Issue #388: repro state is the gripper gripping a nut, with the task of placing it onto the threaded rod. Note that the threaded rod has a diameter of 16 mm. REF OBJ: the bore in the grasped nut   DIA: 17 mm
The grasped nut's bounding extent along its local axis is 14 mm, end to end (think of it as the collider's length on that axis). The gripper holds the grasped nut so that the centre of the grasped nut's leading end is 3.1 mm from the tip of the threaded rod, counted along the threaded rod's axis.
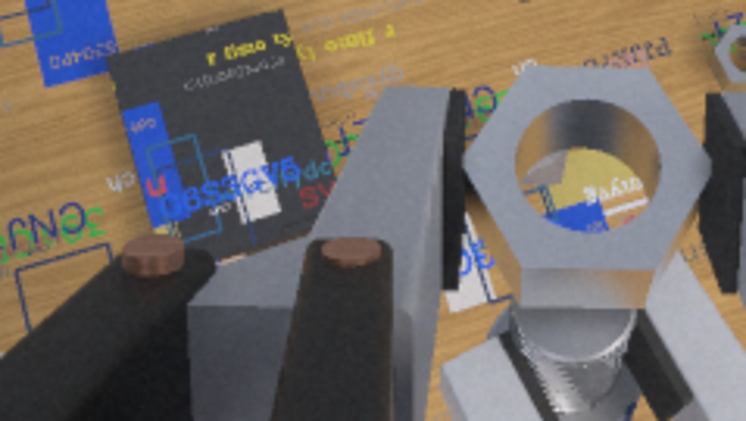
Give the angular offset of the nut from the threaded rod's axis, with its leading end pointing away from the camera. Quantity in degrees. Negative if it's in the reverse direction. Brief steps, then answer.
If it were straight, the nut would be seen about 23° from end-on
It's seen about 23° from end-on
Its tail end leans 23 - 23 = 0°
=> 0
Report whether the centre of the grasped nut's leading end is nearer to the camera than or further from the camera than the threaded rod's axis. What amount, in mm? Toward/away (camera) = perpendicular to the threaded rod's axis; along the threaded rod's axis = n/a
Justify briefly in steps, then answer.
Leading end at (581, 209), threaded rod at (574, 299)
Gap along the axis ≈ 3.1 mm
Pushed straight on, it lands at (579, 219)
Its miss has a component of 80.7 px further from the camera
Scale that way ≈ 7.55 px/mm
Offset = 80.7 / 7.55 = 10.7 mm
=> 10.7 mm further
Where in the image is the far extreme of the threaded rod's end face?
(582, 245)
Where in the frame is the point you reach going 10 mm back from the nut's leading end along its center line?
(586, 176)
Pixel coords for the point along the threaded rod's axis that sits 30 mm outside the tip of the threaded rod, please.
(589, 203)
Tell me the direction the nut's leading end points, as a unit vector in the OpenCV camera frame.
[-0.03, 0.49, 0.87]
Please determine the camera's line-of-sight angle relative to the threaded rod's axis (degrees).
19
